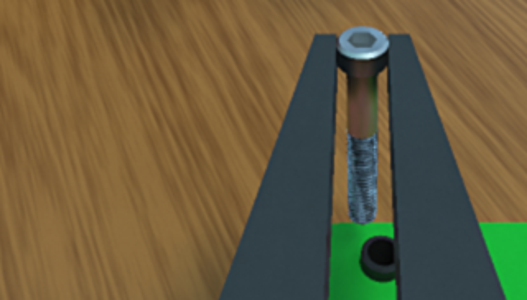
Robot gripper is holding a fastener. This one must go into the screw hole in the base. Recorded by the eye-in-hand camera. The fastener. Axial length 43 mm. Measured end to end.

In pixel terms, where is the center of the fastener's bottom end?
[362, 213]
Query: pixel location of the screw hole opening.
[383, 252]
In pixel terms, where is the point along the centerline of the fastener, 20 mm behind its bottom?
[362, 139]
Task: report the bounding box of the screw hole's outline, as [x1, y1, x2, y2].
[367, 239, 398, 266]
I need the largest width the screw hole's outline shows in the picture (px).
32
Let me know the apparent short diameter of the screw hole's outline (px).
27
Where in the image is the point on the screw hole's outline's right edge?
[398, 255]
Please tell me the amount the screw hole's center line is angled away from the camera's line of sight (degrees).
38
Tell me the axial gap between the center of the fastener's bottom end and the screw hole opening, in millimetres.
6.6
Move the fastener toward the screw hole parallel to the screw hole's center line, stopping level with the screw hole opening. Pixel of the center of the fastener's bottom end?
[359, 235]
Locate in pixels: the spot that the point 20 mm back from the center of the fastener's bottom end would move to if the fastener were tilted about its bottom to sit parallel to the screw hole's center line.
[373, 143]
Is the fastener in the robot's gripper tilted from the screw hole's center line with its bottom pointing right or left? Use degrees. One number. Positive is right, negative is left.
6
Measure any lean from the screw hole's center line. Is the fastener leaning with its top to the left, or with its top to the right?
Top to the left
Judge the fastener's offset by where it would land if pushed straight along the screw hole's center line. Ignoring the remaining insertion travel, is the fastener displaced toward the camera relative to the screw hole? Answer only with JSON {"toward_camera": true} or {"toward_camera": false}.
{"toward_camera": false}
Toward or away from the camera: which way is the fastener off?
Away from the camera
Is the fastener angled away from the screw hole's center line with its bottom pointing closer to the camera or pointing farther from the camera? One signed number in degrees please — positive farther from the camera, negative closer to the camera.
-1
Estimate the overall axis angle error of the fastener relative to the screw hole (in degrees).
6
